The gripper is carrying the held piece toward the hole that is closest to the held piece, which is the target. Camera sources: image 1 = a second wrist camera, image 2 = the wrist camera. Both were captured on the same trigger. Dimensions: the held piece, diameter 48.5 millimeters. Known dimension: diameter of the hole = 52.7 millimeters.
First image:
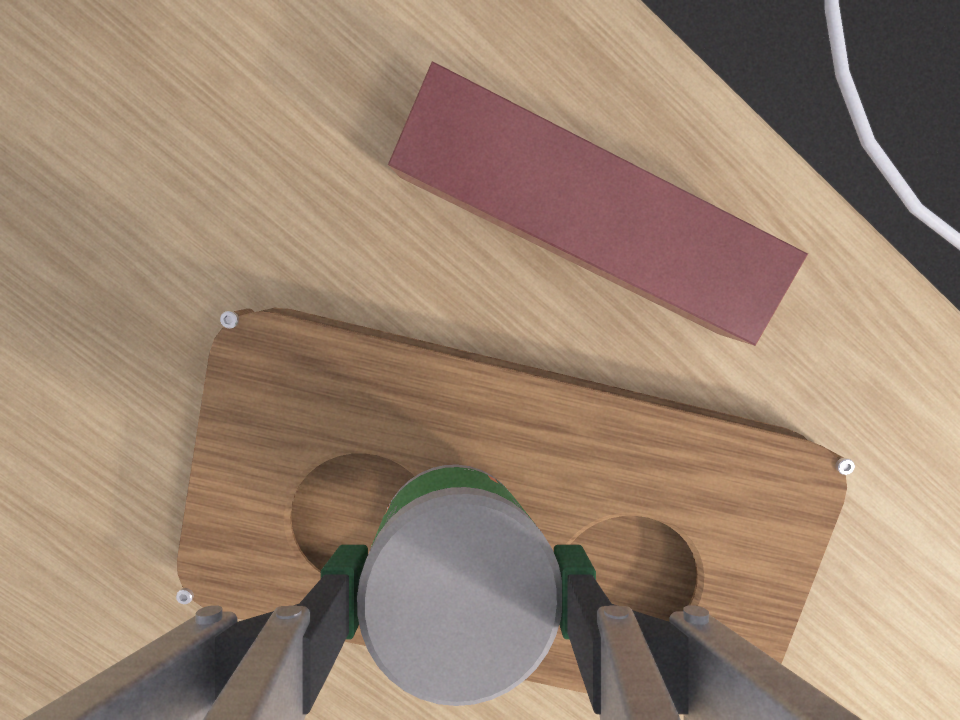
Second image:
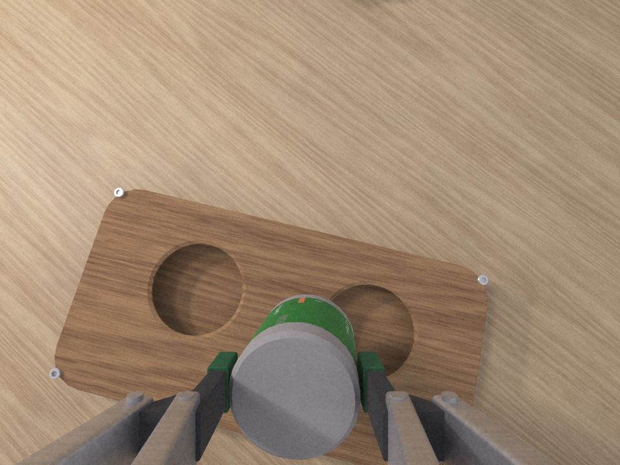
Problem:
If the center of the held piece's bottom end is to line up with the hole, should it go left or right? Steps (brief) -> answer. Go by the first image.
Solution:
Leading end at [453, 536], hole at [361, 523]
Gap along the axis ≈ 13.8 mm
Pushed straight in, it lands at [454, 517]
Its miss has a component of 88.4 px right
Scale that way ≈ 2.75 px/mm
Offset = 88.4 / 2.75 = 32.1 mm
Answer: left
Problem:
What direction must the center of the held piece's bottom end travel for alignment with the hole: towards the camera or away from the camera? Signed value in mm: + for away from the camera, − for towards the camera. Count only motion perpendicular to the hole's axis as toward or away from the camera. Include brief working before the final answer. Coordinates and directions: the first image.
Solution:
Leading end at [453, 536], hole at [361, 523]
Gap along the axis ≈ 13.8 mm
Pushed straight in, it lands at [454, 517]
Its miss has a component of 29.5 px towards the camera
Scale that way ≈ 2.56 px/mm
Offset = 29.5 / 2.56 = 11.5 mm
Answer: 11.5
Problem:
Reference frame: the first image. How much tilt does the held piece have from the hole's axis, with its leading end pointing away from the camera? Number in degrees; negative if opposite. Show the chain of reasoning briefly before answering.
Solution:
Leading end at [453, 536]
50 mm back along its center line: [460, 588]
If it were straight, that would be at [443, 636]
The difference has a component of 46.7 px towards the camera
At about 3.66 px/mm, that's 46.7 / 3.66 = 12.8 mm
Its rear end leans asin(12.8 / 50) = 15° that way, so its leading end points away from the camera
Answer: 15
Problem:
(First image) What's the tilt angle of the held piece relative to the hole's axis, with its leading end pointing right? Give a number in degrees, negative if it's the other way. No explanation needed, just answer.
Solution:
-1
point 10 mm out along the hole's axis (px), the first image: [355, 537]
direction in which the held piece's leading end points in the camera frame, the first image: [-0.09, 0.06, 0.99]
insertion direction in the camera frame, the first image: [0.00, -0.18, 0.98]
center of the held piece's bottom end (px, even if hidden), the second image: [307, 338]
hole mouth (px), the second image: [368, 331]
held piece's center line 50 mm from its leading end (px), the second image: [295, 386]
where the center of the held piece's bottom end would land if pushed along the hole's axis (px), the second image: [307, 336]
